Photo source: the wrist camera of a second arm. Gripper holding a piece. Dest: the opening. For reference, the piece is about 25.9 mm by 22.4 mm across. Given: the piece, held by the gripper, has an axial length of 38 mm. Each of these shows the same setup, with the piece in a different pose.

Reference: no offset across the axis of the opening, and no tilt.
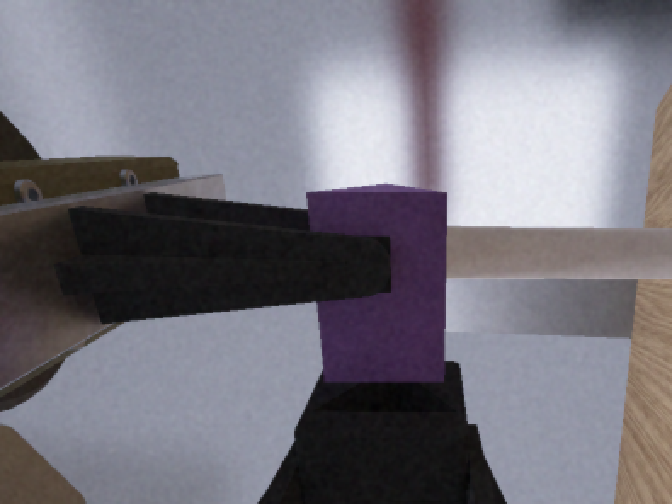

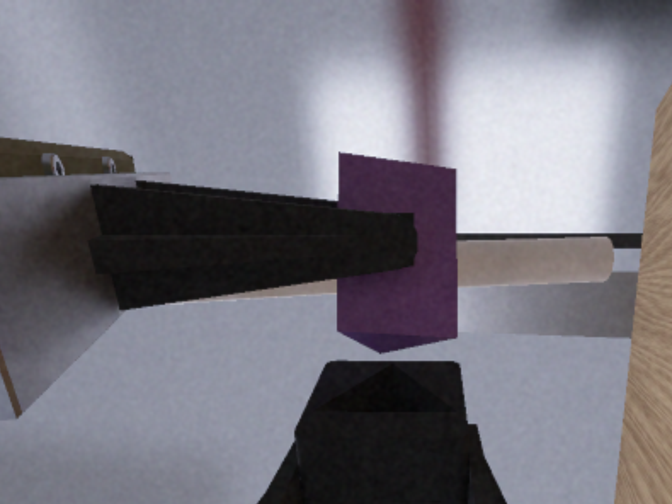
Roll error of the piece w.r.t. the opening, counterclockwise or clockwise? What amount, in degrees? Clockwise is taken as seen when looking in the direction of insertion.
15.5° counterclockwise

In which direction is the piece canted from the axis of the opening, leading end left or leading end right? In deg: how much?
2.1° left

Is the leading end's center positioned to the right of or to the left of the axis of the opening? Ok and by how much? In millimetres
1.3 mm right

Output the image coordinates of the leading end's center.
[391, 341]

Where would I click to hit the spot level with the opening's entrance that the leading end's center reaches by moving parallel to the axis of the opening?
[393, 393]
